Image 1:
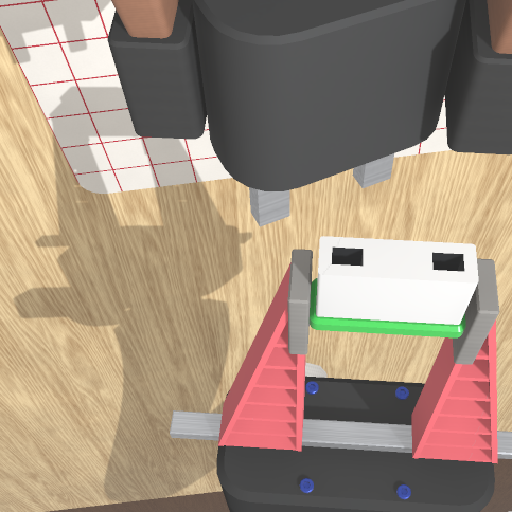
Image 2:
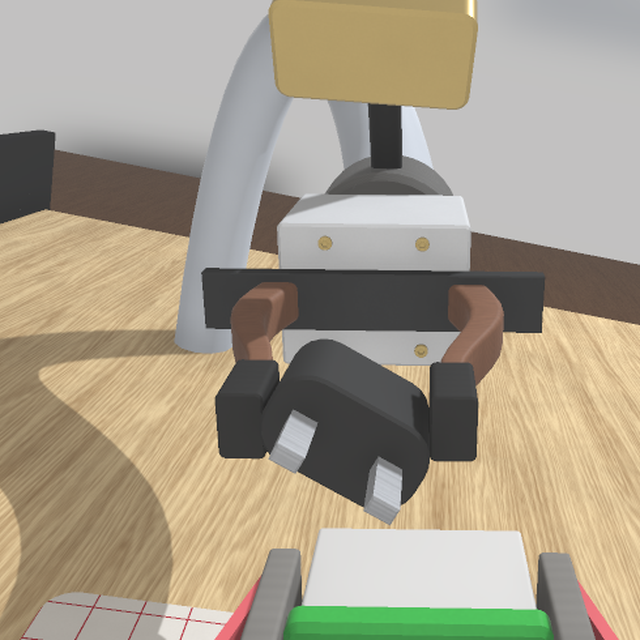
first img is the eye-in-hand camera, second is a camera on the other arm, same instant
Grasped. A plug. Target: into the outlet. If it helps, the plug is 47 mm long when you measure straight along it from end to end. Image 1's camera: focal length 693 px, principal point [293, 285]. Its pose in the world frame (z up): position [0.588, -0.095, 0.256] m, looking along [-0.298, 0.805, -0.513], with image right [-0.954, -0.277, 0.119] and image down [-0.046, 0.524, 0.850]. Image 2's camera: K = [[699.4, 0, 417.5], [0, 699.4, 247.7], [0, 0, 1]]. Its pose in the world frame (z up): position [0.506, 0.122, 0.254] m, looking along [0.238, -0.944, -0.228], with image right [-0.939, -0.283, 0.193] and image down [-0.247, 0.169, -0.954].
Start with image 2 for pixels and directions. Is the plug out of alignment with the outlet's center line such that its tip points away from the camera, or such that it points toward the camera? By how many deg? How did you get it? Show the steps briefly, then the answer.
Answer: Tip at [334, 485]
30 mm back along its center line: [349, 423]
If it were straight, that would be at [349, 416]
The difference has a component of 6.7 px away from the camera
At about 3.77 px/mm, that's 6.7 / 3.77 = 1.8 mm
Its back end leans asin(1.8 / 30) = 3° that way, so its tip points toward the camera
Answer: Toward, 3°
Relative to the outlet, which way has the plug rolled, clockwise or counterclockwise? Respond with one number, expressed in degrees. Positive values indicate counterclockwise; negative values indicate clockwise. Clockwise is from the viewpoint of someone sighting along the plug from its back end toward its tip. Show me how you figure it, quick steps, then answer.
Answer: Across its tip, its midline runs from [272, 452] to [395, 519]
Matched to the outlet, that would run from [263, 485] to [404, 486]
So it's rolled about 30° counterclockwise
Answer: +30
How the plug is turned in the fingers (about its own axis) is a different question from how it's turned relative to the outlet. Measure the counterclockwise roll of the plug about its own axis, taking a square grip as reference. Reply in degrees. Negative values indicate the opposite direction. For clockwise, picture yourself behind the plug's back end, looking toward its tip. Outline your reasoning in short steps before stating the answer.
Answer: Across its tip, its midline runs from [272, 452] to [395, 519]
Square in the fingers, that would run from [263, 484] to [404, 486]
So it's rolled about 30° counterclockwise
Answer: +30
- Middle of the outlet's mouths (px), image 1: [397, 259]
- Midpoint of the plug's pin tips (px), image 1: [321, 196]
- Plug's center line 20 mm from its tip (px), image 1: [326, 117]
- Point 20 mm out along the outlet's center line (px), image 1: [411, 202]
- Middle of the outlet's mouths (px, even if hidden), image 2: [419, 555]
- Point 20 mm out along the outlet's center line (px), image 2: [420, 490]
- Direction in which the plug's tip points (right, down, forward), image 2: [-0.01, 0.17, -0.99]
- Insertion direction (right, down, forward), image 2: [-0.01, 0.23, -0.97]
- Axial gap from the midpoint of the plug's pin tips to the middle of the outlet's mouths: 20.6 mm
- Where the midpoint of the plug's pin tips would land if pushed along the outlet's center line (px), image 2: [318, 553]
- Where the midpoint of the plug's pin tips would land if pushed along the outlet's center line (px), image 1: [318, 255]
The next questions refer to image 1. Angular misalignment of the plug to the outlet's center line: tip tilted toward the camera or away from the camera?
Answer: Toward
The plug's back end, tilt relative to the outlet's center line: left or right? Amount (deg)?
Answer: 0°
